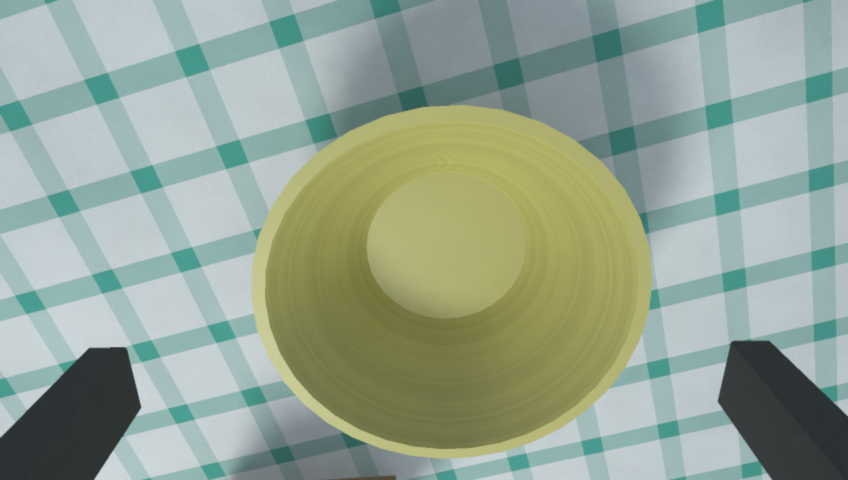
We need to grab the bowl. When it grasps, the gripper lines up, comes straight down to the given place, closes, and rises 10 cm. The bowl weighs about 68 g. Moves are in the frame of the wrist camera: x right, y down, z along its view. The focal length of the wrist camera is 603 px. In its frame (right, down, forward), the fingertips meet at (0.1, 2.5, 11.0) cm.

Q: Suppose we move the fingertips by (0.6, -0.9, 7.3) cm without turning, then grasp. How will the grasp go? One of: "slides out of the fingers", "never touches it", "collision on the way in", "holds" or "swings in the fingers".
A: holds

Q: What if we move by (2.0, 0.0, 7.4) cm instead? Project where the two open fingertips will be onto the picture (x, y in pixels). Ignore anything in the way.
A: (315, 323) and (668, 319)

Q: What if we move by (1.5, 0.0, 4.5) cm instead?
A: (277, 338) and (695, 334)

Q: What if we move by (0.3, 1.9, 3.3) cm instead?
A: (213, 426) and (668, 422)

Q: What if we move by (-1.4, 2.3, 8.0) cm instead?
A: (210, 392) and (552, 389)

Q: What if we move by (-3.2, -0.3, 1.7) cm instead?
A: (24, 343) and (532, 338)

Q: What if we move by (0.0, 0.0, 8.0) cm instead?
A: (255, 320) and (598, 317)
